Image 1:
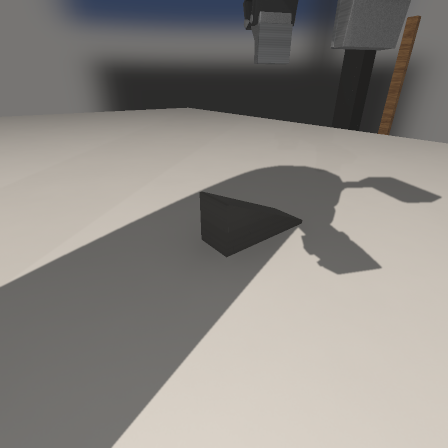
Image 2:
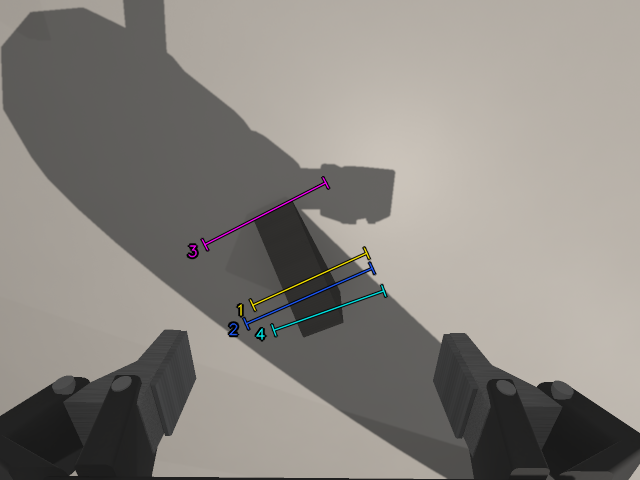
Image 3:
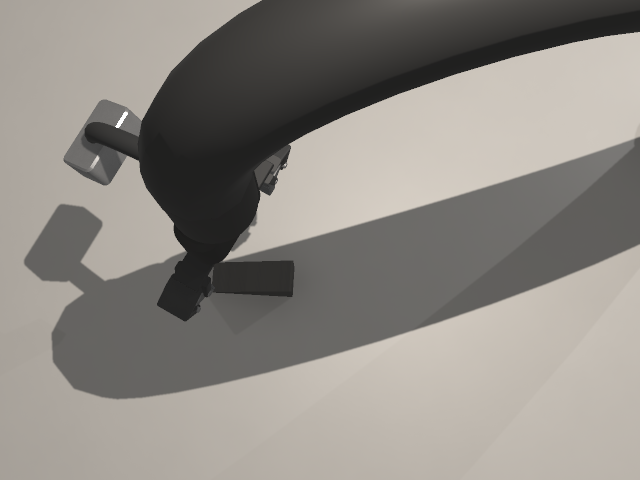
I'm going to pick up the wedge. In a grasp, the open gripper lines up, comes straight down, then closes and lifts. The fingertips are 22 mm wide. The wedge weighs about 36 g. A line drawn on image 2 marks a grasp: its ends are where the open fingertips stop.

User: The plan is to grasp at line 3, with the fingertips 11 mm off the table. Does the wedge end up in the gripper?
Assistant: No.
